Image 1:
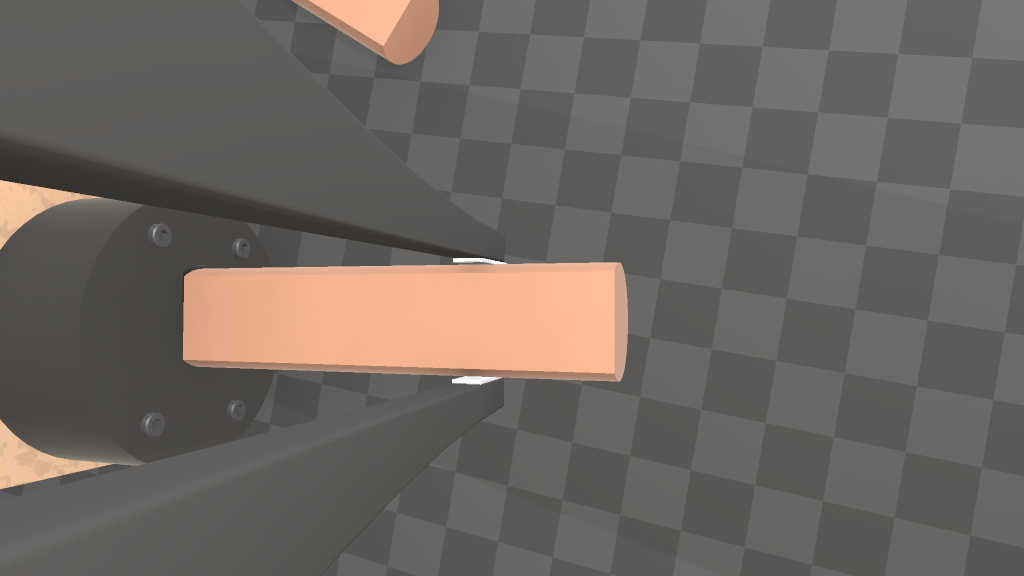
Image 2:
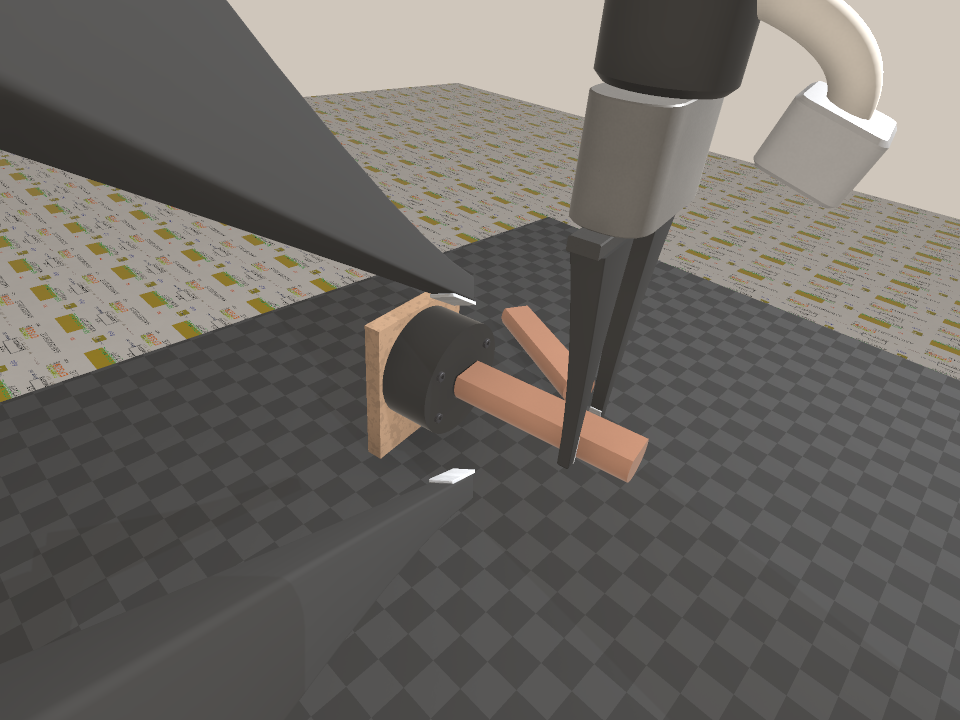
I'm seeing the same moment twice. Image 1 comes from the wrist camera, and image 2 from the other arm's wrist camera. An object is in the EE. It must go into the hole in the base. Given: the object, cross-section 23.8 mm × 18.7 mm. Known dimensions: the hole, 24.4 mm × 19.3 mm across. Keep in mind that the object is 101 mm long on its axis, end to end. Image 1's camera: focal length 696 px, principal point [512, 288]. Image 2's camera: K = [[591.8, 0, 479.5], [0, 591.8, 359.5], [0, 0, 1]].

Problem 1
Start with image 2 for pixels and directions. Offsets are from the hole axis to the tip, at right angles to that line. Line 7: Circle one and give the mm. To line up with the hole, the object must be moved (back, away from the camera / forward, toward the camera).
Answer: Back, away from the camera, 1.3 mm

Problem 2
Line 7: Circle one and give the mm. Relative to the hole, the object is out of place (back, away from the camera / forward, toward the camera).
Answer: Forward, toward the camera, 1.3 mm

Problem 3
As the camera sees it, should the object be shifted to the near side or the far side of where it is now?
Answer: the far side
